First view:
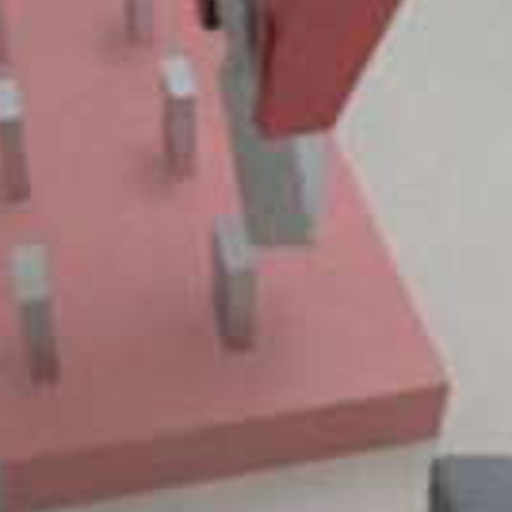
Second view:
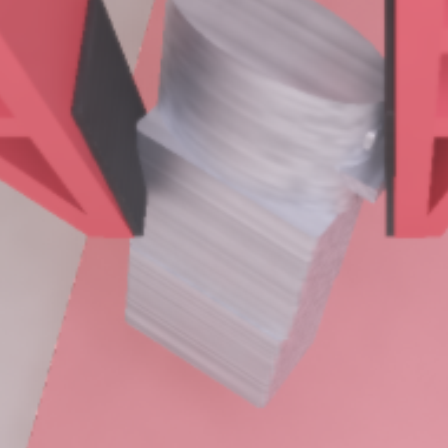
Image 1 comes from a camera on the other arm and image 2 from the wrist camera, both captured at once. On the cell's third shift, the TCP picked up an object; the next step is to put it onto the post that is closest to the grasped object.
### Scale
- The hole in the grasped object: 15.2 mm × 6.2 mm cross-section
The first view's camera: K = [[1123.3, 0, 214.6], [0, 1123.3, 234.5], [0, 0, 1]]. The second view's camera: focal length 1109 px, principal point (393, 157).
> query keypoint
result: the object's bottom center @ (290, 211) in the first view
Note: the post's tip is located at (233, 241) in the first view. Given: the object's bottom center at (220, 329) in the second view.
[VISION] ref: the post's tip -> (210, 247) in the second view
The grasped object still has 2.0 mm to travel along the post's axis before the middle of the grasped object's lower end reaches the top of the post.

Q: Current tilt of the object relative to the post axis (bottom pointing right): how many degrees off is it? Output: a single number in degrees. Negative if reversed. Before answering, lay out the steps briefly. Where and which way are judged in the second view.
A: Bottom at (220, 329)
50 mm back along its center line: (269, 82)
If it were straight, that would be at (186, 131)
The difference has a component of 91.5 px right
At about 10.27 px/mm, that's 91.5 / 10.27 = 8.9 mm
Its top leans asin(8.9 / 50) = 10° that way, so its bottom points left
Answer: -10
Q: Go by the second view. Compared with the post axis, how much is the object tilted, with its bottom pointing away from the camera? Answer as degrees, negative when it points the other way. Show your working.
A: Bottom at (220, 329)
50 mm back along its center line: (269, 82)
If it were straight, that would be at (186, 131)
The difference has a component of 40.9 px farther from the camera
At about 8.5 px/mm, that's 40.9 / 8.5 = 4.8 mm
Its top leans asin(4.8 / 50) = 6° that way, so its bottom points closer to the camera
Answer: -6
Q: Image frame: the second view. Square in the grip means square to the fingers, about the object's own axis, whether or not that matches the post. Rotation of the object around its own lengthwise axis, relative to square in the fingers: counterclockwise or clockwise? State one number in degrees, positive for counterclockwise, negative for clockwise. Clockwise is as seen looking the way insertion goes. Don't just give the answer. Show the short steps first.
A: Across its bottom, its midline runs from (153, 286) to (290, 373)
Square in the fingers, that would run from (136, 320) to (303, 338)
So it's rolled about 29° clockwise
Answer: -29
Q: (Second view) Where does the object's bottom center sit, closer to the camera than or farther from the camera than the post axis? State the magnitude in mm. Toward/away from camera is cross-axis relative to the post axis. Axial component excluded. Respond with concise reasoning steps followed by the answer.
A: The second view: bottom at (220, 329), post at (210, 247)
The first view: bottom at (290, 211), post at (233, 241)
Let g be the gap along the axis, d the offset away from the second view's camera, and s the offset to the right in the second view
s ≈ -0.4 mm
In the second view it looks -11.1 mm out along the axis: 0.45 g + 0.89 d = -11.1
In the first view it looks 6.4 mm out along the axis: 0.72 g - 0.39 d + 0.58 s = 6.4
Solving: g = 1.9 mm, d = -13.4 mm
Answer: 13.4 mm closer
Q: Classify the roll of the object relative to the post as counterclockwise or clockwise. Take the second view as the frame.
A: Clockwise
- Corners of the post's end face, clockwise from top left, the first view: (211, 219), (239, 215), (257, 265), (227, 270)
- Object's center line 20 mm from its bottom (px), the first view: (276, 129)
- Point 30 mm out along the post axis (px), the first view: (236, 123)
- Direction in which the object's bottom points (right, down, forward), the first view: [0.17, 0.78, 0.61]
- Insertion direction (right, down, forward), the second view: [-0.07, 0.51, 0.86]
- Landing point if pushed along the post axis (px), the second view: (221, 335)
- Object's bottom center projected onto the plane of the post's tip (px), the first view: (289, 218)
